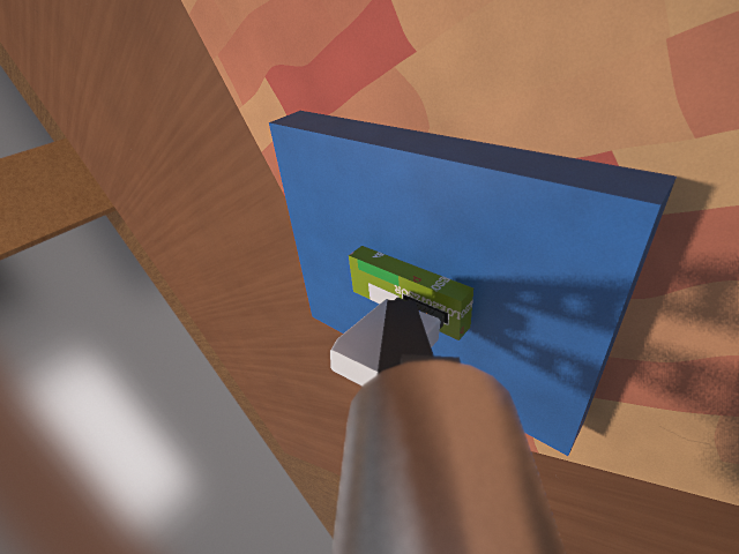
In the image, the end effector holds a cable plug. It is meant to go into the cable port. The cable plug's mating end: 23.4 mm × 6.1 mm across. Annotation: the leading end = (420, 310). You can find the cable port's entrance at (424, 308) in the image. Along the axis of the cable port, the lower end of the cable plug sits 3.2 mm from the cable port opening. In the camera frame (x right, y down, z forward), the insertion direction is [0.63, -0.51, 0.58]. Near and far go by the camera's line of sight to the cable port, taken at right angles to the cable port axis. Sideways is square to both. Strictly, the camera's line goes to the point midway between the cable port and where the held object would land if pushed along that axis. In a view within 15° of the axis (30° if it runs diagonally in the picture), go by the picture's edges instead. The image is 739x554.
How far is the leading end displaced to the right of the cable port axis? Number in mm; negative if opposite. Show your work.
Leading end at (420, 310), cable port at (424, 308)
Gap along the axis ≈ 3.2 mm
Pushed straight in, it lands at (424, 306)
Its miss has a component of 1.8 px left
Scale that way ≈ 2.28 px/mm
Offset = 1.8 / 2.28 = 0.8 mm
So: -0.8

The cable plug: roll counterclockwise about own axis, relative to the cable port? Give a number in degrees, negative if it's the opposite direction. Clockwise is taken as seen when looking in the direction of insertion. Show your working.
Across its leading end, its midline runs from (397, 302) to (444, 320)
Matched to the cable port, that would run from (397, 302) to (444, 320)
So it's rolled about 0°
So: 0

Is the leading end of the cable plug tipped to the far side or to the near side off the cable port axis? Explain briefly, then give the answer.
If it were straight, the cable plug would be seen about 52° from end-on
It's seen about 42° from end-on
Its rear end leans 52 - 42 = 10° to the near side, so its leading end points to the far side
So: Far side

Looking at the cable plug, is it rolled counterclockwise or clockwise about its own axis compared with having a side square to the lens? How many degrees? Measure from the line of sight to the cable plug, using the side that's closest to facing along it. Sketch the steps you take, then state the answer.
Across its leading end, its midline runs from (397, 302) to (444, 320)
Square to the camera, that would run from (401, 291) to (438, 330)
So it's rolled about 33° counterclockwise
So: 33° counterclockwise

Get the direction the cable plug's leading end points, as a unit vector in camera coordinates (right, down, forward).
[0.57, -0.41, 0.71]

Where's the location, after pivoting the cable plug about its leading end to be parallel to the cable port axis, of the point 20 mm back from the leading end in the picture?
(392, 338)
